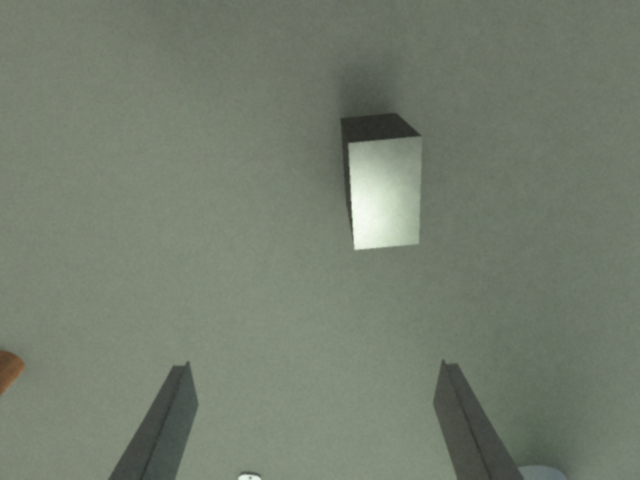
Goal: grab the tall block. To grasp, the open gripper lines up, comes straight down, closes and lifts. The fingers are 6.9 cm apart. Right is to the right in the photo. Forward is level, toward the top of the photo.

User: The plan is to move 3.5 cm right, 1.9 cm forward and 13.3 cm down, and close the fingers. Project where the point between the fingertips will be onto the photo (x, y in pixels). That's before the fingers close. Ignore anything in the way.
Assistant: (375, 172)

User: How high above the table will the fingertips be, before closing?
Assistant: 2.6 cm

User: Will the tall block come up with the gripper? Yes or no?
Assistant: Yes
